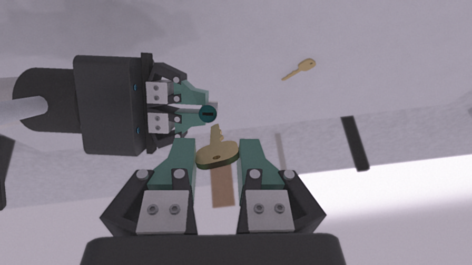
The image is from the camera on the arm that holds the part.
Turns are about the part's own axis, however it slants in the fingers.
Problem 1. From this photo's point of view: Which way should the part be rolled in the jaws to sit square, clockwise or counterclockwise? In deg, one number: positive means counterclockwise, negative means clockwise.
-15

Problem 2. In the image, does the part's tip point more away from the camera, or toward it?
away
